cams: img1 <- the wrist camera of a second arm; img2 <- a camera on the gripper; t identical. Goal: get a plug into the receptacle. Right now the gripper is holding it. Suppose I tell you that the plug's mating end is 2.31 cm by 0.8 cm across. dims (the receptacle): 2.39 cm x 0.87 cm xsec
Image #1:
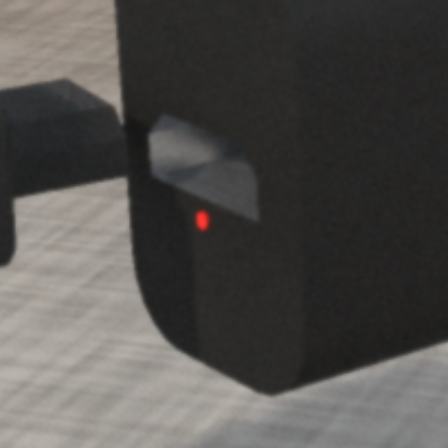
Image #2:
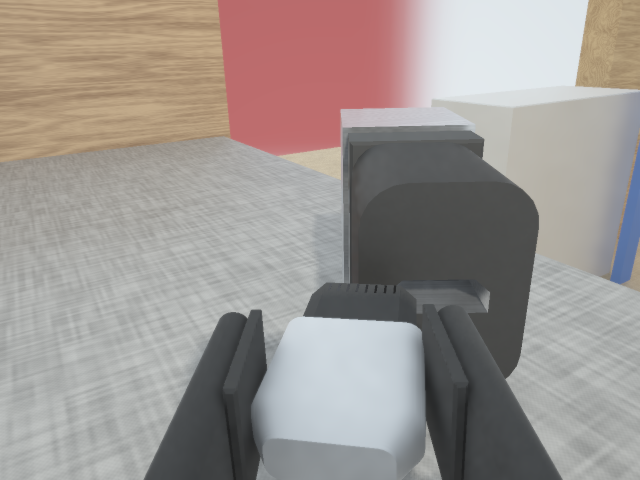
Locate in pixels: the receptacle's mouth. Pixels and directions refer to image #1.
[201, 163]

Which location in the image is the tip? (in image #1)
[94, 122]

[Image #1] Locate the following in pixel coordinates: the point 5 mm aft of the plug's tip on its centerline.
[57, 129]

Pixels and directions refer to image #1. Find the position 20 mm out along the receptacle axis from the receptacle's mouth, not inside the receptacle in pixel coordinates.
[61, 198]

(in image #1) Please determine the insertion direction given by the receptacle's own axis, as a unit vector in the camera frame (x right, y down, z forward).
[0.83, -0.34, 0.45]

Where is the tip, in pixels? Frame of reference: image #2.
[363, 299]

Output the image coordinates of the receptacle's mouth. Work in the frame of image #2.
[437, 296]

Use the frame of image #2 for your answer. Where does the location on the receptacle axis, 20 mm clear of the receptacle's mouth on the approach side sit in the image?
[458, 346]

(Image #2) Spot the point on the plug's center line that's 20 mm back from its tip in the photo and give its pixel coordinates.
[352, 353]

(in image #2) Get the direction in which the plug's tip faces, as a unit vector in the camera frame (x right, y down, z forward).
[0.18, -0.37, 0.91]

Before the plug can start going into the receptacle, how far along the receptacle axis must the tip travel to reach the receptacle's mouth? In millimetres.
4.8 mm

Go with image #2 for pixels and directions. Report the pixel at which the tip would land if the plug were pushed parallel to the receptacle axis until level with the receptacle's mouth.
[362, 289]

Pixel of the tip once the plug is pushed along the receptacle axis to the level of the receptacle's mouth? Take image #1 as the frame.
[125, 115]

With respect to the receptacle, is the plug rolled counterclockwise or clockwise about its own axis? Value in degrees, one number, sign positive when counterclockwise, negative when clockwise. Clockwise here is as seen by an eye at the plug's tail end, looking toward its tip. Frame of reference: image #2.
1.2

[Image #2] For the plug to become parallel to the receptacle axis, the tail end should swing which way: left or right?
right

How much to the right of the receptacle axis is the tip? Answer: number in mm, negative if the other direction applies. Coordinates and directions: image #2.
-16.3

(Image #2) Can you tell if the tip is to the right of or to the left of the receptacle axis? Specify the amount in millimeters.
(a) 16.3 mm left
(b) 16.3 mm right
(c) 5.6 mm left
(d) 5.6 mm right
a

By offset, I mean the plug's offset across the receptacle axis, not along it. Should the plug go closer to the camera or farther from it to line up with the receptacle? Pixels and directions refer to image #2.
Farther

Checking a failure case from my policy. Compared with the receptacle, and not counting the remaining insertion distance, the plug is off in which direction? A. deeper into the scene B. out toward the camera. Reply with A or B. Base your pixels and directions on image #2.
B

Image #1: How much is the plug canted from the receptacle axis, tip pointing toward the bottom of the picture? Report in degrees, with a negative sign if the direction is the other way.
2.6

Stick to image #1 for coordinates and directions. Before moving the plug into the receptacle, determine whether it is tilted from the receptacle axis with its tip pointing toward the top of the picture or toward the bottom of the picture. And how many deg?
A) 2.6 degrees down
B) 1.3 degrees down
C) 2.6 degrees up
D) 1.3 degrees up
A

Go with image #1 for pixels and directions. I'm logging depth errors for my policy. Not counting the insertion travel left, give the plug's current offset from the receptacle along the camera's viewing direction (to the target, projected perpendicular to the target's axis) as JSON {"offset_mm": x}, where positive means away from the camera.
{"offset_mm": 15.8}

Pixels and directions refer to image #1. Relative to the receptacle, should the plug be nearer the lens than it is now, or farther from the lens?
Nearer

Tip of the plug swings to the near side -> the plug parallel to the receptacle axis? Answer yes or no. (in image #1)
no

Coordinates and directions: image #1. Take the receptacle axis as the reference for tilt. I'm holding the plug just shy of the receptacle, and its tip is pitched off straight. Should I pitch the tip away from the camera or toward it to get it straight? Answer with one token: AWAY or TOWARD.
AWAY
